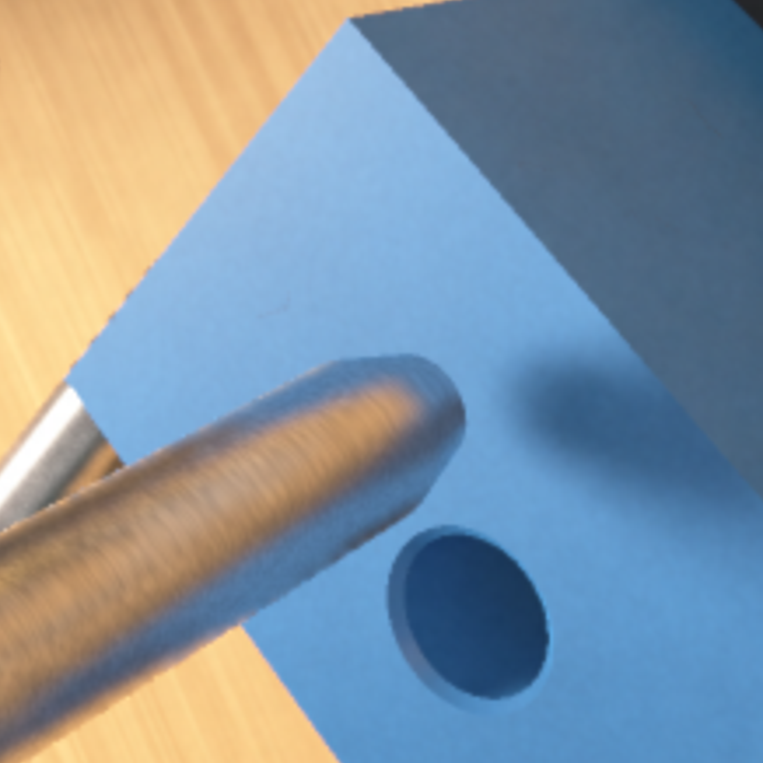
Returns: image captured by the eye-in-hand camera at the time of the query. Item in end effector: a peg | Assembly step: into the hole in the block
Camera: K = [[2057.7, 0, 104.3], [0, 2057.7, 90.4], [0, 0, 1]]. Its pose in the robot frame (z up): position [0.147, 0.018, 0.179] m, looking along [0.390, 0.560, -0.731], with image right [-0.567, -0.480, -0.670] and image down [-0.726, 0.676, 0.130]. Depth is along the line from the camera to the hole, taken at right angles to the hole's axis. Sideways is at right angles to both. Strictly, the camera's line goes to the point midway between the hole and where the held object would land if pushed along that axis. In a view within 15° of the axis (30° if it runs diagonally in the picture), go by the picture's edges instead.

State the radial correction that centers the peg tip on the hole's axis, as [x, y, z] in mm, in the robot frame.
[-13.2, 14.0, 0.0]
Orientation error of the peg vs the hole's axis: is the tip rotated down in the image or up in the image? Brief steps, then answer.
Tip at [418, 408]
30 mm back along its center line: [161, 557]
If it were straight, that would be at [164, 518]
The difference has a component of 32.6 px down in the image
At about 15.43 px/mm, that's 32.6 / 15.43 = 2.1 mm
Its rear end leans asin(2.1 / 30) = 4° that way, so its tip points up in the image
Final answer: Up
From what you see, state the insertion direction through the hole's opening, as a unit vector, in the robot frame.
[0.00, 0.00, -1.00]
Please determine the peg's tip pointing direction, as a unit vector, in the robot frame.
[0.05, -0.08, -1.00]
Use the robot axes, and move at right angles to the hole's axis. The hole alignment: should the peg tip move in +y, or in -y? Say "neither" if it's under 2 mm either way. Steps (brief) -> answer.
Move down in the image ≈ 16.1 mm, along [-0.97, 0.23, 0.00]
Move away from the camera ≈ 10.6 mm, along [0.23, 0.97, 0.00]
y: 16.1 × 0.23 + 10.6 × 0.97 = 14.0 mm
Final answer: +y
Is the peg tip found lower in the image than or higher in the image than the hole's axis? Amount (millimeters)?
Higher, 16.1 mm
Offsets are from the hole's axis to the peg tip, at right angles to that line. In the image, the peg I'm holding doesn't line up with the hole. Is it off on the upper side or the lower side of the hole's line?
upper
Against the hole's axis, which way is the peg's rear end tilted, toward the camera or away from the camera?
Away
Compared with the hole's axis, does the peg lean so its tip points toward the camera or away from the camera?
Toward
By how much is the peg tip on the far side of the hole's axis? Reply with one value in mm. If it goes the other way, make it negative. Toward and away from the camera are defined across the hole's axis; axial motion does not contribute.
-10.6
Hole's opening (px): [467, 620]
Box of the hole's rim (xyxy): [397, 537, 541, 703]
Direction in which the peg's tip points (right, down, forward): [0.68, -0.22, 0.70]
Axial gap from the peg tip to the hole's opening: 6.5 mm
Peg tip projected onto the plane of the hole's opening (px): [464, 387]
